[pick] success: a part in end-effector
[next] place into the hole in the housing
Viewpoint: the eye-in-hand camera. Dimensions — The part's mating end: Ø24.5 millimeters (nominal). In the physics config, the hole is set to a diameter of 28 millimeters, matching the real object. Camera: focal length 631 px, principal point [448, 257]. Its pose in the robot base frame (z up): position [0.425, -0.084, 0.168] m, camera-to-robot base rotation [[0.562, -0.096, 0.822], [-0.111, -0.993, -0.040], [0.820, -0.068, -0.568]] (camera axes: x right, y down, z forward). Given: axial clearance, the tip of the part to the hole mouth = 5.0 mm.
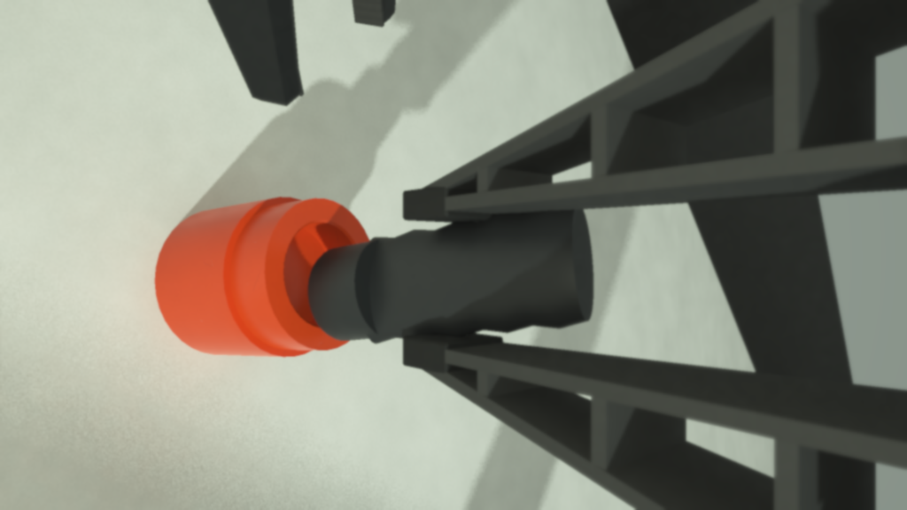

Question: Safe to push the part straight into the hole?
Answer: No. Swing the part's tail end 4 degrees toward the bottom of the picture and 4 degrees toward the viewer, pivoting on its tip. Shift the part 6 mm toward the top of the picture. Then push it straight in.

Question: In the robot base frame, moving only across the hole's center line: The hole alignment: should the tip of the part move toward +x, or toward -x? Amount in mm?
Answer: +x, 1 mm

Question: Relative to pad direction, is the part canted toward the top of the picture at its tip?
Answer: No

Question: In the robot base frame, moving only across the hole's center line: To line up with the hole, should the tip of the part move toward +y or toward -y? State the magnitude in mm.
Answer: +y, 6 mm

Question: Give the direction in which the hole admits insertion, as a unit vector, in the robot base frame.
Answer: [0.00, 0.00, -1.00]

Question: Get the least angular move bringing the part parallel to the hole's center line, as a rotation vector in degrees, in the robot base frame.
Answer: [3, -4, 0]

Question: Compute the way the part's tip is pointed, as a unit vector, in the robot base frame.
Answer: [-0.07, -0.06, -1.00]
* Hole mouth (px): [326, 273]
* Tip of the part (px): [339, 294]
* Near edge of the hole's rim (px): [285, 275]
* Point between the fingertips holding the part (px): [431, 277]
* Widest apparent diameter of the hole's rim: 104 px
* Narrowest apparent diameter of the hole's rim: 76 px
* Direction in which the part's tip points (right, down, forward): [-0.85, 0.13, 0.51]
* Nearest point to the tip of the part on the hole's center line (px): [339, 272]
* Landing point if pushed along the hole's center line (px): [325, 295]
